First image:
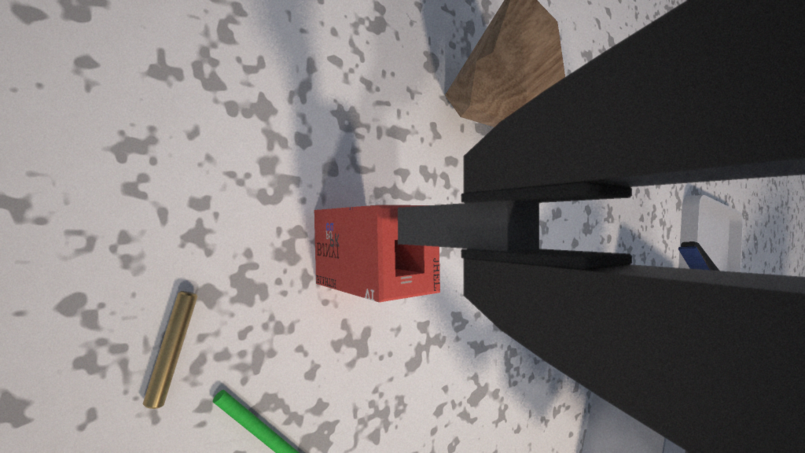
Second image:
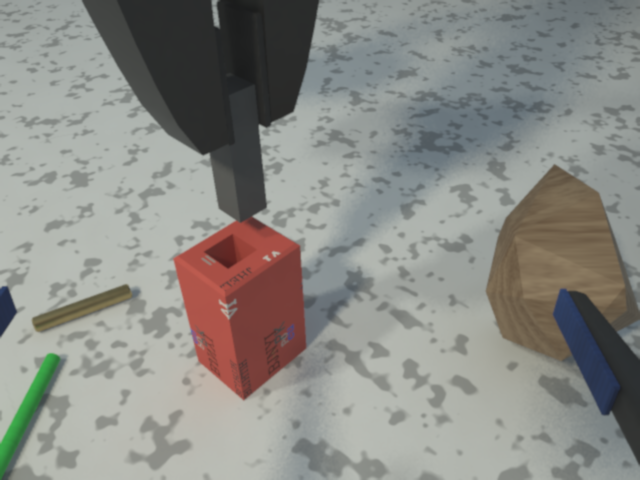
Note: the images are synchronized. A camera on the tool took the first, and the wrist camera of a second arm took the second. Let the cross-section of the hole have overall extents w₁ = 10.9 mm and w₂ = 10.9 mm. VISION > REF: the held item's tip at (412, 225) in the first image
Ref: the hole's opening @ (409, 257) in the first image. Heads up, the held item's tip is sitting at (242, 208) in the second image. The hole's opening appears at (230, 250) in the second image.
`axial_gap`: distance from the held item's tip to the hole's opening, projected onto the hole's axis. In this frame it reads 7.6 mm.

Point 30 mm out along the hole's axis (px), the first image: (482, 264)
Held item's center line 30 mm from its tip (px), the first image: (493, 225)
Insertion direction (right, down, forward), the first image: [-0.58, 0.00, 0.81]
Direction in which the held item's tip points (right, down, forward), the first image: [-0.58, 0.00, 0.81]
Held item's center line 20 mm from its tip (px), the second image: (234, 148)
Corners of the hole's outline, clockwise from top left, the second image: (203, 251), (232, 233), (257, 249), (228, 269)
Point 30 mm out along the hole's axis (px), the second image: (216, 161)
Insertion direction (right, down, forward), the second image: [0.02, 0.77, 0.64]
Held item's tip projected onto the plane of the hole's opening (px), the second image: (245, 228)
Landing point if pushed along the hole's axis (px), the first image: (397, 225)
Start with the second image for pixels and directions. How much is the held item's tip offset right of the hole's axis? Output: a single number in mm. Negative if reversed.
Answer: +5
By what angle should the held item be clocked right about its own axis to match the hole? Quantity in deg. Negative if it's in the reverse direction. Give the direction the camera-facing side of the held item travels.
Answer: +2
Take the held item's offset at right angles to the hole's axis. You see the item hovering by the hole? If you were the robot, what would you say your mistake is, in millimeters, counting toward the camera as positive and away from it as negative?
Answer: -9 mm
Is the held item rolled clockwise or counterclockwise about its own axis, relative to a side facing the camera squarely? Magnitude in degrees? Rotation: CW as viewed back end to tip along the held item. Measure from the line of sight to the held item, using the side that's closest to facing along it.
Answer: Counterclockwise, 35°
